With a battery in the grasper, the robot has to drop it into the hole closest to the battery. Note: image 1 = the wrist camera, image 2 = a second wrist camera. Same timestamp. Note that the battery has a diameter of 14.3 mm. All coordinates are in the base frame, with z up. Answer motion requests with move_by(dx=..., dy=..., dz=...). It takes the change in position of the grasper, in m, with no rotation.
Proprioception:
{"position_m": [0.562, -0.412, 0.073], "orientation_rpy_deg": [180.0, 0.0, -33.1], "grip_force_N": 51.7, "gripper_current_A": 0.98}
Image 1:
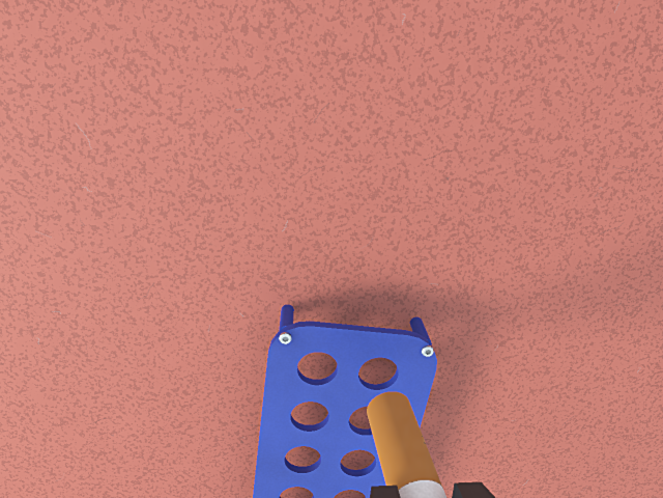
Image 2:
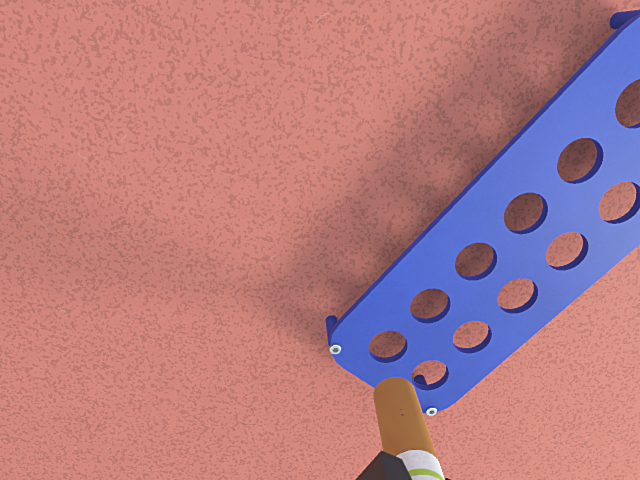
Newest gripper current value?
0.98 A
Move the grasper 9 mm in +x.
move_by(dx=0.009, dy=0.000, dz=0.000)
